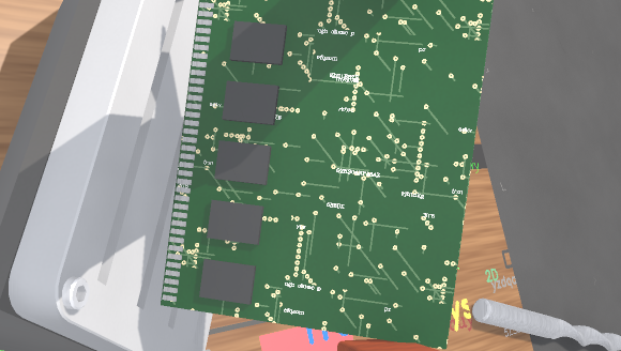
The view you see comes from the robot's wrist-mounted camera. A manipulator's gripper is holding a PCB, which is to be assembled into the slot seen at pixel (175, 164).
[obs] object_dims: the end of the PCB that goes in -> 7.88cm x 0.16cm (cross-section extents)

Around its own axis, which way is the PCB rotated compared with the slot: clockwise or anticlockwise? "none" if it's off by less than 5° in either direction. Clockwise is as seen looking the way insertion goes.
Anticlockwise
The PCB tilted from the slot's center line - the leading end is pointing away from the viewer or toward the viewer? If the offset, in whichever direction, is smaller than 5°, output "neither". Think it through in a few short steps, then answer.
If it were straight, the PCB would be seen about 66° from end-on
It's seen about 63° from end-on
Its tail end leans 66 - 63 = 3° toward the viewer, so its leading end points away from the viewer
Answer: neither
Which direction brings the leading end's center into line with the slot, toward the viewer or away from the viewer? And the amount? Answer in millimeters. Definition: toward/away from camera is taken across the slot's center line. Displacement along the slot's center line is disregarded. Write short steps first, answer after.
Leading end at [182, 141], slot at [175, 164]
Gap along the axis ≈ 9.9 mm
Pushed straight in, it lands at [143, 140]
Its miss has a component of 32.5 px toward the viewer
Scale that way ≈ 1.83 px/mm
Offset = 32.5 / 1.83 = 17.8 mm
Answer: Away, 17.8 mm
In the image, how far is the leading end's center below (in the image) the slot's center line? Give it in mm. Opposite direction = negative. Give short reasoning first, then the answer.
Leading end at [182, 141], slot at [175, 164]
Gap along the axis ≈ 9.9 mm
Pushed straight in, it lands at [143, 140]
Its miss has a component of 22.8 px toward the top of the picture
Scale that way ≈ 3.95 px/mm
Offset = 22.8 / 3.95 = 5.8 mm
Answer: -5.8
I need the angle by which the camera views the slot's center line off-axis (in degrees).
65°
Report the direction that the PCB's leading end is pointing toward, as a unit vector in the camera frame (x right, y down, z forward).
[-0.98, -0.13, 0.15]
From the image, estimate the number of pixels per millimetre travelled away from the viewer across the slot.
1.6
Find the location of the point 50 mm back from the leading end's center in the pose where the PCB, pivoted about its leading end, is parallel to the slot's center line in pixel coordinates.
[389, 151]
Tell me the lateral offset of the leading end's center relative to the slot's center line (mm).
18.6 mm
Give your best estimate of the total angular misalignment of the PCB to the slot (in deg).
4°
